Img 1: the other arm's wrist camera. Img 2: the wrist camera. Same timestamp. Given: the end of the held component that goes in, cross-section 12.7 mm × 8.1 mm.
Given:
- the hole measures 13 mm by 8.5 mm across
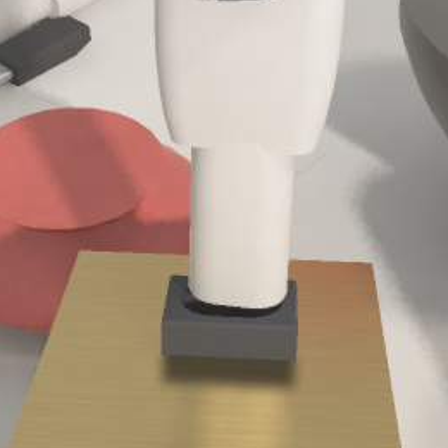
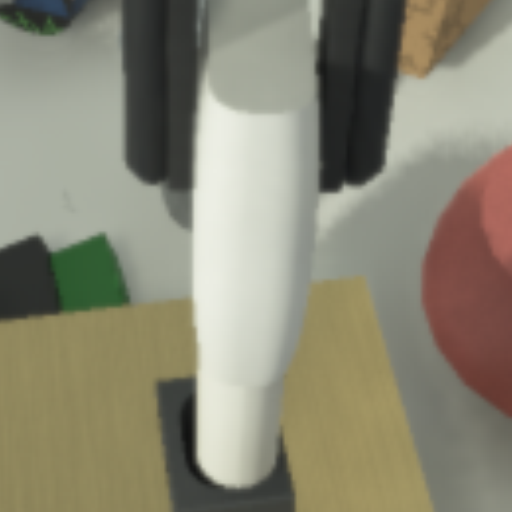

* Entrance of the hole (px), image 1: x=231, y=299
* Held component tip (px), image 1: x=237, y=292
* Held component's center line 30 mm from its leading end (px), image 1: x=246, y=66
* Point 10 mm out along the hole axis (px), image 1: x=233, y=229
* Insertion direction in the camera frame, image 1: [-0.01, 0.90, 0.43]
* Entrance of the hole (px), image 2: x=222, y=435
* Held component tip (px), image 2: x=236, y=437
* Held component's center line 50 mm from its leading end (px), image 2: x=258, y=64
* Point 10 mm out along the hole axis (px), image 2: x=220, y=377
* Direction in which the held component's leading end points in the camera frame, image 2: [-0.01, 0.68, 0.73]
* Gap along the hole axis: 0 mm
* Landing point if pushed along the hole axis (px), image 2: x=236, y=439
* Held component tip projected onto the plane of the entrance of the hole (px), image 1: x=237, y=294
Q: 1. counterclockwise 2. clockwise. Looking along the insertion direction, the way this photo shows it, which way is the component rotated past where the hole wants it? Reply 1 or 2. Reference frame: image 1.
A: 2
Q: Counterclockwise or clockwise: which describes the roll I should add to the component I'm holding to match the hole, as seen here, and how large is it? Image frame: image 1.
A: Counterclockwise, 7.6°.
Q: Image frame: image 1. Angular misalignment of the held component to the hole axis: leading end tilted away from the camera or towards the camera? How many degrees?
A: Towards, 2.8°
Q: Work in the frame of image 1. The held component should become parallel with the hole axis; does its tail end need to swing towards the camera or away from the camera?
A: Towards
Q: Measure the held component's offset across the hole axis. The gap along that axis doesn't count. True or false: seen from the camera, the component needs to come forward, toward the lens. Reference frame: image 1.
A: True
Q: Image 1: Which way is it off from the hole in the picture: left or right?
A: Right
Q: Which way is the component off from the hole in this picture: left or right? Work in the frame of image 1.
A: right
